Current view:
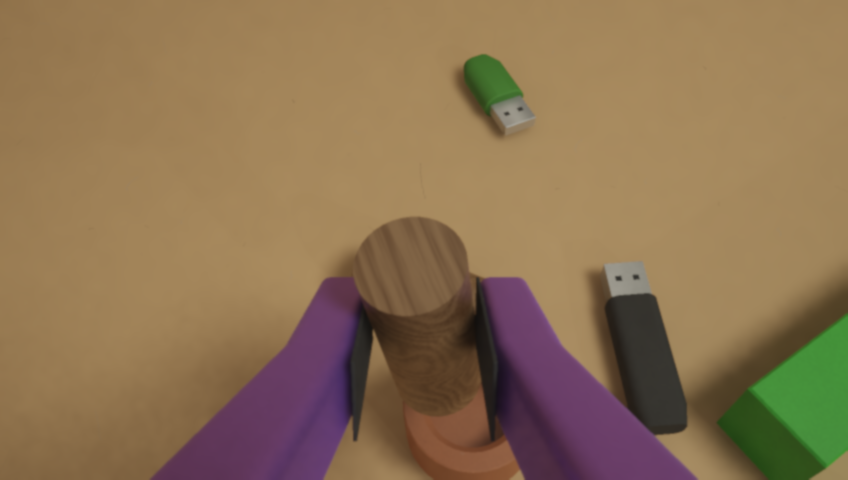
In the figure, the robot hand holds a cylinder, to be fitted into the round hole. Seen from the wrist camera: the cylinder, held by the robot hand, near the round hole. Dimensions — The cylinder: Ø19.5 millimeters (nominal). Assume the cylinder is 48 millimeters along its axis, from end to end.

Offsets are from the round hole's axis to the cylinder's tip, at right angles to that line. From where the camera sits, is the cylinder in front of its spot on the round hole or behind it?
in front

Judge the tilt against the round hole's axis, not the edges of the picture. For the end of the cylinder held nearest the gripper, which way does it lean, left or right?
left

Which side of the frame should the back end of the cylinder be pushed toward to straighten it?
Right

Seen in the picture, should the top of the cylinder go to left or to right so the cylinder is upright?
right

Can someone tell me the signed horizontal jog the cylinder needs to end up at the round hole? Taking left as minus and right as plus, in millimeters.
+8 mm
